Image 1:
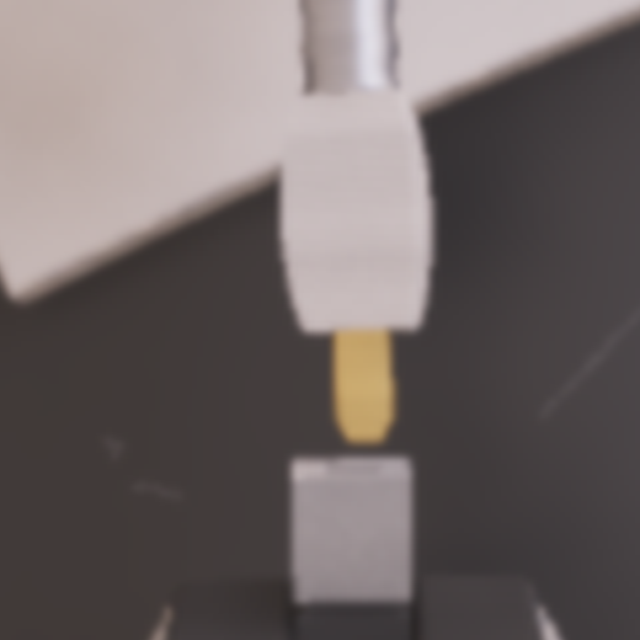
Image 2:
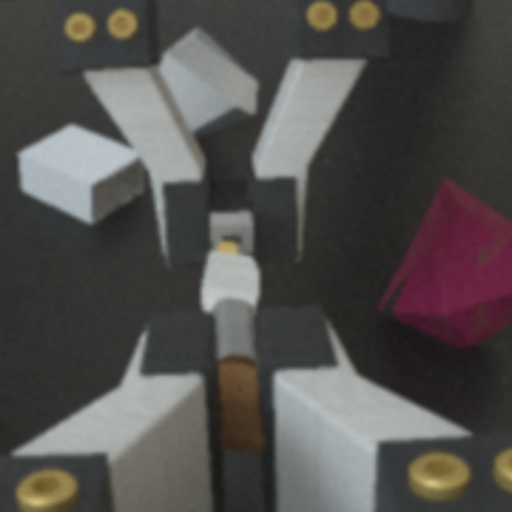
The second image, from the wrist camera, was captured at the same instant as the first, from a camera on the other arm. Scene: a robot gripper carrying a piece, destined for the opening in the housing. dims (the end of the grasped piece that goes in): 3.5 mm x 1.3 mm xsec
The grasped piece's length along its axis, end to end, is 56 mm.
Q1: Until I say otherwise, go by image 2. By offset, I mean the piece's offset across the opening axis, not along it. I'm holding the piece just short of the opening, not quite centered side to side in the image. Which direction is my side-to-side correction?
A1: Rightward.
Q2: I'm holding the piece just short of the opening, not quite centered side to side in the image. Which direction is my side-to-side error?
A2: Leftward.
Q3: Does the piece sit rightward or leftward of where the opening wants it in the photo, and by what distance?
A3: Leftward, 1 mm
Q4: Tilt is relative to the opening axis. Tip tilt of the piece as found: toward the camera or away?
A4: As found, the tip is tilted 11° toward the camera.
